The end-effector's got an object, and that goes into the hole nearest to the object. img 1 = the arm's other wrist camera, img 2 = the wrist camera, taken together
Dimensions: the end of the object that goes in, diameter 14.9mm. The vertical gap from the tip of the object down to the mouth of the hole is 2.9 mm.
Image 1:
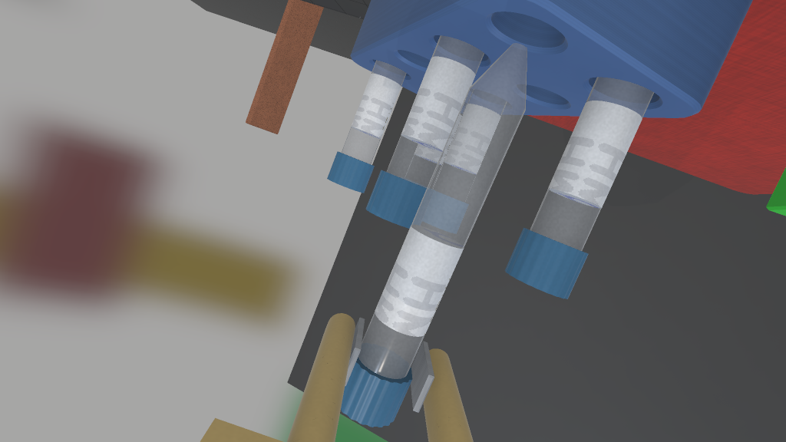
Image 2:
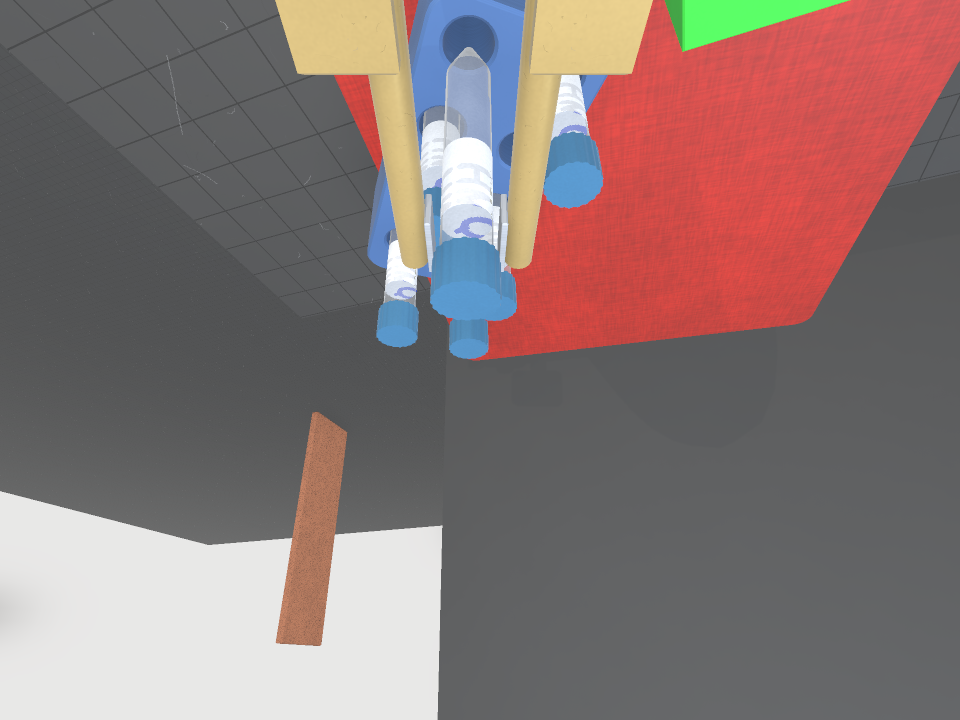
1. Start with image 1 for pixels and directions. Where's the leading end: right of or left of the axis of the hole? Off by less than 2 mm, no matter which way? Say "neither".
neither
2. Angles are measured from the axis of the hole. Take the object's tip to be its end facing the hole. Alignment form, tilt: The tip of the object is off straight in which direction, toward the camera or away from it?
The tip is off straight by 3° toward the camera.
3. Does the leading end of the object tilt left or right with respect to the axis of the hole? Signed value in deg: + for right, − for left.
1
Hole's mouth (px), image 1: (525, 34)
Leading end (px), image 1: (520, 46)
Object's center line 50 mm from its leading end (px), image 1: (438, 233)
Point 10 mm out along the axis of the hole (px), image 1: (508, 74)
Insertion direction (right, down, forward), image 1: [0.37, -0.92, -0.11]
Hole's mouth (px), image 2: (468, 46)
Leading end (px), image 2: (468, 52)
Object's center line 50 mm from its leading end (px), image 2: (467, 155)
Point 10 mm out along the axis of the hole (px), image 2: (468, 63)
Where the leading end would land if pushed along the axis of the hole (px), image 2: (468, 47)
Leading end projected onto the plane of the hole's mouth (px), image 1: (524, 34)
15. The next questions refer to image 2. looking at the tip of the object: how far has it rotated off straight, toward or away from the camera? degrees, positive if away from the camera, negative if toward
-3°
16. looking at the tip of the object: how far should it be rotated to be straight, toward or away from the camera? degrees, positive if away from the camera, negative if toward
+3°
